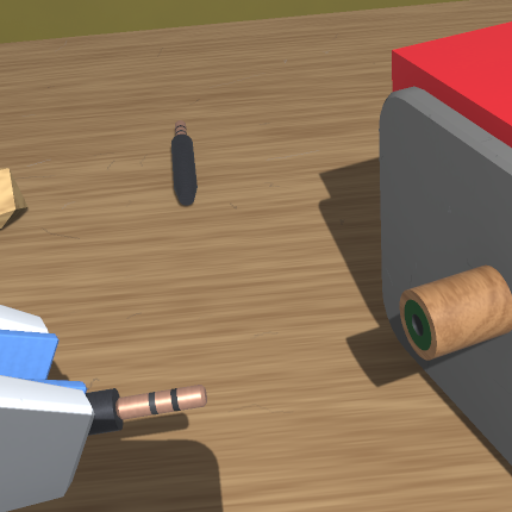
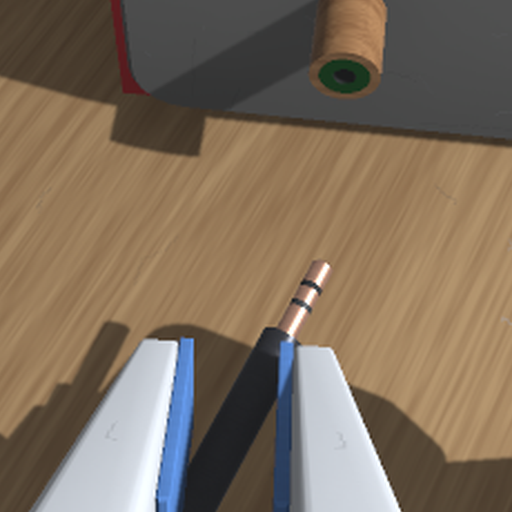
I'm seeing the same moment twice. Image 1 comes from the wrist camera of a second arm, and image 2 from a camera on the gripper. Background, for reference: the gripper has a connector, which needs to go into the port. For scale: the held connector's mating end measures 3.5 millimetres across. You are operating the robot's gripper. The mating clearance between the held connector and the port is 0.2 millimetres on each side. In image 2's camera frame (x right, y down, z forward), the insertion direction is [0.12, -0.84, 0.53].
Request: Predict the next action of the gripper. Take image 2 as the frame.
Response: Tilt the connector's tail end 20.3° to the right and 5.6° nearer to the camera, pivoting on its tip. Then guide it straight in.
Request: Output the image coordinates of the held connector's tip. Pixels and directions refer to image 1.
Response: [205, 395]
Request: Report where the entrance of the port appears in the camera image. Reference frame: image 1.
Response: [417, 325]
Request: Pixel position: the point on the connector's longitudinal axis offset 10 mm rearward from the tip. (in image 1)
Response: [142, 405]
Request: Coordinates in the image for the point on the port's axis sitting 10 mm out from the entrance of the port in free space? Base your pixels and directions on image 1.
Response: [364, 342]
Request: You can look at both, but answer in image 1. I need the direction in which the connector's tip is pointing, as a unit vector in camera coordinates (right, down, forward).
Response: [0.99, -0.16, -0.05]
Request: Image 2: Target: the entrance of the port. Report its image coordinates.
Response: [344, 76]
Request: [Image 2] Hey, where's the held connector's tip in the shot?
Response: [323, 264]
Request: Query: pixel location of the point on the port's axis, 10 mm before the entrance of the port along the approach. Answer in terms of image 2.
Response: [339, 122]
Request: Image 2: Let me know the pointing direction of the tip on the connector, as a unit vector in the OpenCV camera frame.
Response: [0.46, -0.80, 0.40]
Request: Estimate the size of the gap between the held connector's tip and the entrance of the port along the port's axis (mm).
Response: 37.7
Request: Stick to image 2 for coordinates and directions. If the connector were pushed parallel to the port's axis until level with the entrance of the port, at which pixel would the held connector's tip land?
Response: [343, 76]
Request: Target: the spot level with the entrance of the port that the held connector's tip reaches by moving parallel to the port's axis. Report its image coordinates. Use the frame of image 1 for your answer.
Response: [417, 324]
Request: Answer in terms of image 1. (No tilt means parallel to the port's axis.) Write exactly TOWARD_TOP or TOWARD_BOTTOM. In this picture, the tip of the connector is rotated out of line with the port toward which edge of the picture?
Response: TOWARD_BOTTOM
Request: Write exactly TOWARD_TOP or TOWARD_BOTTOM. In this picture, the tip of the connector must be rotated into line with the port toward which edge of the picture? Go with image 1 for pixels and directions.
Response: TOWARD_TOP
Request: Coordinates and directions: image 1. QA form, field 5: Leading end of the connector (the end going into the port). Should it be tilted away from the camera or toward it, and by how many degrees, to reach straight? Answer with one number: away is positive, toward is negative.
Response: 19.1°
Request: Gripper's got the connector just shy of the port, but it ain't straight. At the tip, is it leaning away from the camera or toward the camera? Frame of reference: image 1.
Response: Toward
